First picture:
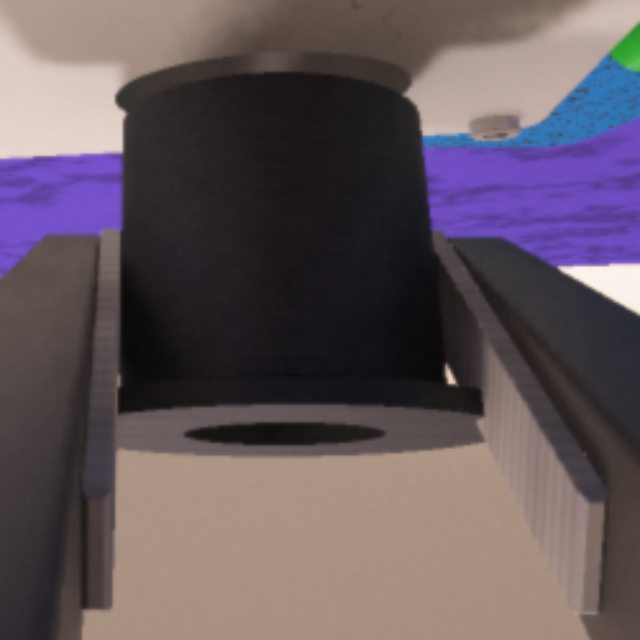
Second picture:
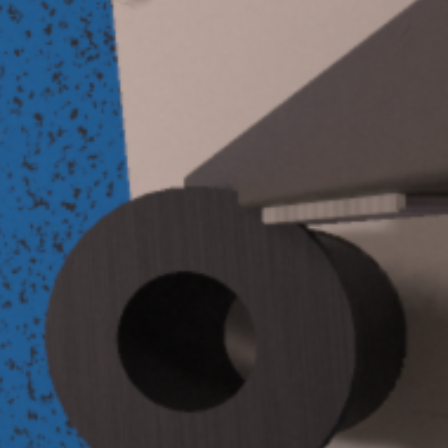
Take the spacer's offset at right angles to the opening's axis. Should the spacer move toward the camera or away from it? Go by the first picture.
away

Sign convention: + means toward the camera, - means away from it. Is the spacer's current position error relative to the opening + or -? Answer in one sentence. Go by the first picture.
The error is +.

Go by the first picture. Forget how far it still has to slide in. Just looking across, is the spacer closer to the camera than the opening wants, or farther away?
closer

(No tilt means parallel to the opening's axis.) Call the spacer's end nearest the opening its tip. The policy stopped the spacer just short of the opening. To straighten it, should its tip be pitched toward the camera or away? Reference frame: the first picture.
Its tip should be pitched toward the camera.

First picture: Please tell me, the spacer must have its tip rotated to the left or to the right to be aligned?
To the left.

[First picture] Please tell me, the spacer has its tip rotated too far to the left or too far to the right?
Too far to the right.

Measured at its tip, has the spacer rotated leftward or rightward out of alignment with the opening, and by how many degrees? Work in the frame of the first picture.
Rightward, 2°
